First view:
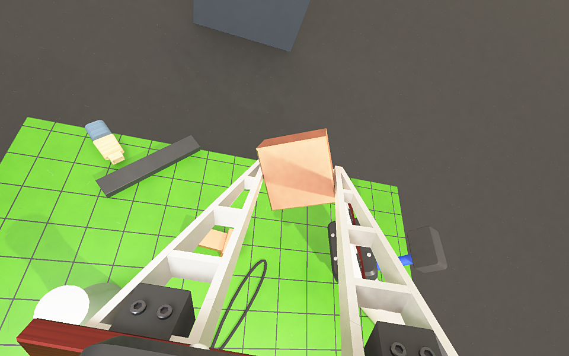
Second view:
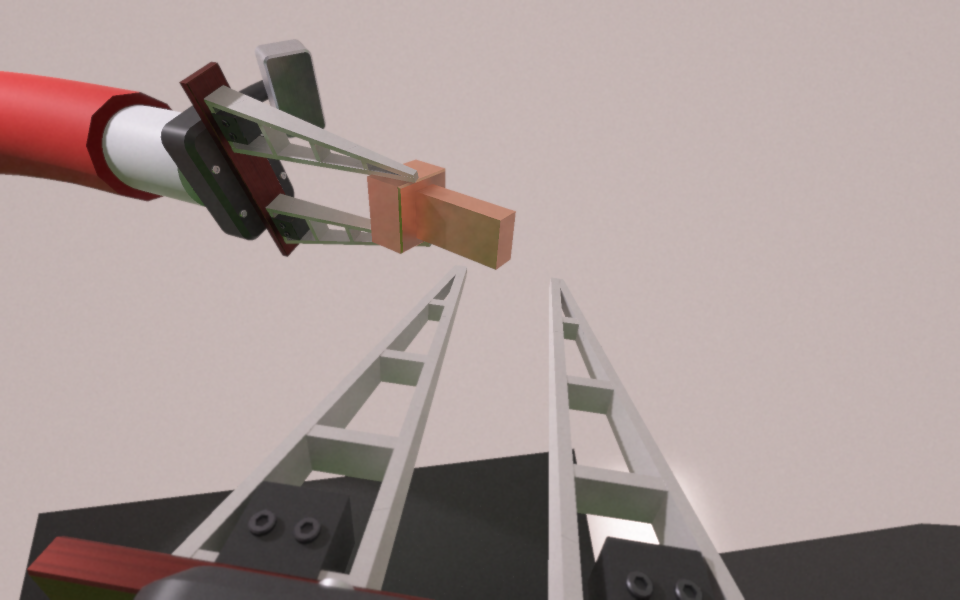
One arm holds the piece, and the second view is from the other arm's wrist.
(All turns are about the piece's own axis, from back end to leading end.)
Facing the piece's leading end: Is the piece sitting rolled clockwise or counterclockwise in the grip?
Clockwise
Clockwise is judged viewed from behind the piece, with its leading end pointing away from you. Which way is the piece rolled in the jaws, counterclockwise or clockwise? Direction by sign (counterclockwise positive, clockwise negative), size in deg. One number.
18
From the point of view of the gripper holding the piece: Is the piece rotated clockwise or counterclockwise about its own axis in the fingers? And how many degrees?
Counterclockwise, 18 deg
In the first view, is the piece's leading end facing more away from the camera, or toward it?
Away
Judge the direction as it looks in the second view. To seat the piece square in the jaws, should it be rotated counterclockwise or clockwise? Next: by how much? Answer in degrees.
Counterclockwise, 18 deg
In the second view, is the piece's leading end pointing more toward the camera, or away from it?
Toward
